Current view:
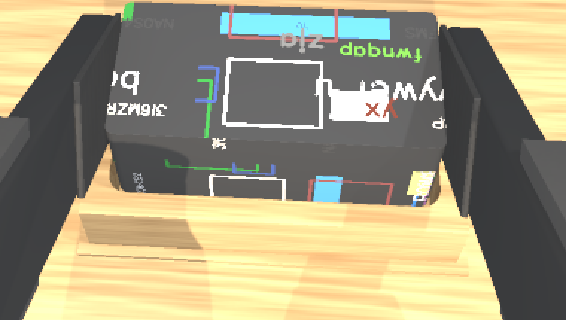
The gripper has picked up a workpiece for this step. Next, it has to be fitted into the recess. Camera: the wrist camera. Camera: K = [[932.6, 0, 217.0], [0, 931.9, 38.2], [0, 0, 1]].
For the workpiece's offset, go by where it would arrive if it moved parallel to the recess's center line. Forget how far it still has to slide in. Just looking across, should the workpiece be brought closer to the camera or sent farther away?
farther away
